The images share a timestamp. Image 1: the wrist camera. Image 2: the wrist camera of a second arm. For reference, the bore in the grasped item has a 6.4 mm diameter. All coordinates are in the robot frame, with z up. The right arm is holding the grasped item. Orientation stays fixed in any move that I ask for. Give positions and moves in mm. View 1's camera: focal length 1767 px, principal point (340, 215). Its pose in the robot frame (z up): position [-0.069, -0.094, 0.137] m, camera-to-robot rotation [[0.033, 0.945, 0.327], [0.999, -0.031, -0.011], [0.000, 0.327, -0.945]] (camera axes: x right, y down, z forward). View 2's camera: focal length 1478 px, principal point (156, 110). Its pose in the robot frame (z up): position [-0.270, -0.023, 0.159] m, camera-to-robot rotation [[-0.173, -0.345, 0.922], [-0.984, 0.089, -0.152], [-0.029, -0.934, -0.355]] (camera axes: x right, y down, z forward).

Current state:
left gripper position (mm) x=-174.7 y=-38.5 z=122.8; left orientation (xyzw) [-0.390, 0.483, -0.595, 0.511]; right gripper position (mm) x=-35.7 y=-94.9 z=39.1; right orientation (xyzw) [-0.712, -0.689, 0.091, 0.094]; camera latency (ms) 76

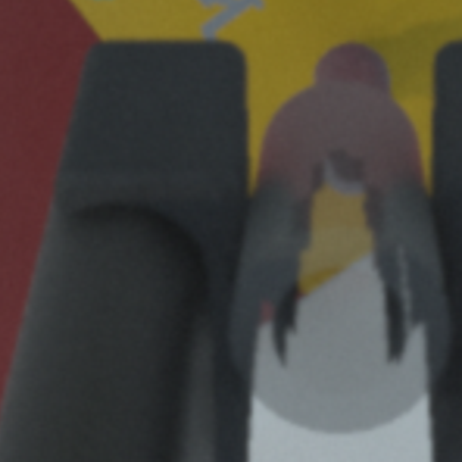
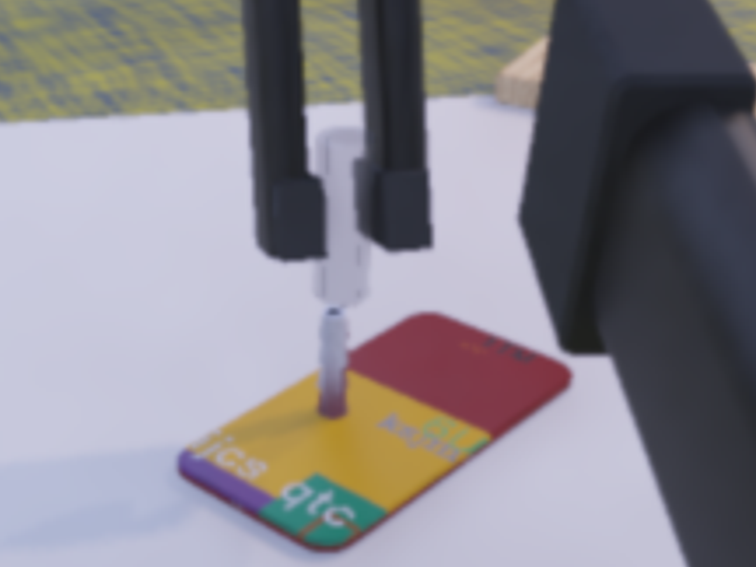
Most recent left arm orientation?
[-0.390, 0.483, -0.595, 0.511]

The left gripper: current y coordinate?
-38.5

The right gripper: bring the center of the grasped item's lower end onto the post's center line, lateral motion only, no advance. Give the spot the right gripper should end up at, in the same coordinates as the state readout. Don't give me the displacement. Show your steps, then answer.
Now at x=-35.7 y=-94.9 z=39.1
Move by x=1.7 y=0.8 z=0.0
x: -35.7 + 1.7 = -34.0
y: -94.9 + 0.8 = -94.1
z: 39.1 + 0.0 = 39.1
Answer: x=-34.0 y=-94.1 z=39.1

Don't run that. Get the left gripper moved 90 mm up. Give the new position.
x=-174.7 y=-38.5 z=212.8
